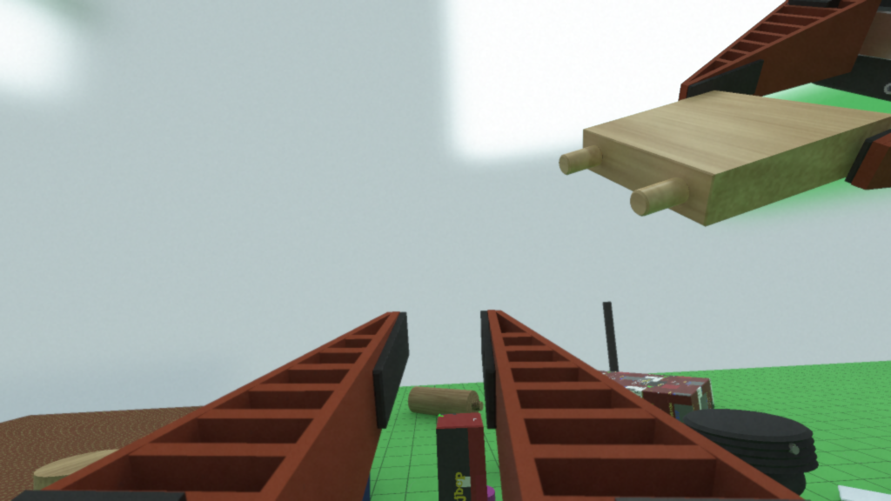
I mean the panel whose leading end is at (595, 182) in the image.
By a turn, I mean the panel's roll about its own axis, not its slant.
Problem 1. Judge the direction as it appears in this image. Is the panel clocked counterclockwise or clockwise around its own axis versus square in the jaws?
counterclockwise
